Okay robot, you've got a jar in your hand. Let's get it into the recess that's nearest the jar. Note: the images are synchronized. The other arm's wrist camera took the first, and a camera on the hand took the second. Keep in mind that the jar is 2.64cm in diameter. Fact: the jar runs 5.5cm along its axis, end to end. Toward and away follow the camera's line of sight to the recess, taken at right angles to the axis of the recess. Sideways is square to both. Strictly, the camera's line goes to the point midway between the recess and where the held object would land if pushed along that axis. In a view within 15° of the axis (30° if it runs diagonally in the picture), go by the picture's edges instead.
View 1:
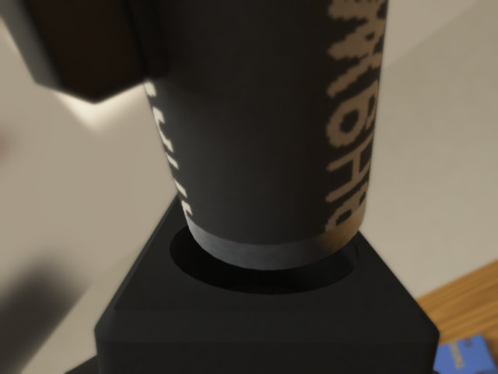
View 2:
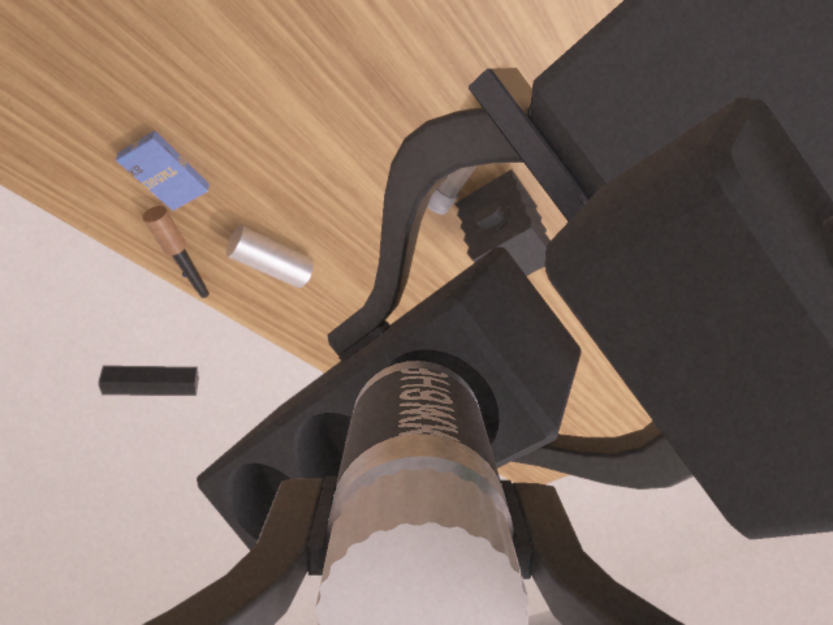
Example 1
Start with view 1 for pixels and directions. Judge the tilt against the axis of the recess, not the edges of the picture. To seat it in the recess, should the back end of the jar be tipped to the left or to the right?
right

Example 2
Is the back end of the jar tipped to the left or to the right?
left

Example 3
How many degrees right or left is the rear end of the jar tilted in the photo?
7° left.

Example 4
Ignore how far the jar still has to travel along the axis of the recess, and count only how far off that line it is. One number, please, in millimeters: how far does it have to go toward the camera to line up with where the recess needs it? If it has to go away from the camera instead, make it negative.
+2.2 mm

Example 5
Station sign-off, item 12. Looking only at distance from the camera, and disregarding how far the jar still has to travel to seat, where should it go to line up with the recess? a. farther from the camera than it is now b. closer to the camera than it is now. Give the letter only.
b

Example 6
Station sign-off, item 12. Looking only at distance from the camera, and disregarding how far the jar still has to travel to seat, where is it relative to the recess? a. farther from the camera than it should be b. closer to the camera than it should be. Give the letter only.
a

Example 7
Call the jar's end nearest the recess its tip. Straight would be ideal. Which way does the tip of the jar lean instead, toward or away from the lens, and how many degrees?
Away from the lens, 22°

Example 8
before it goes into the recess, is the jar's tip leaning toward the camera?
no

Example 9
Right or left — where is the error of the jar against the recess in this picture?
Right

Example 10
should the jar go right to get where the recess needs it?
no
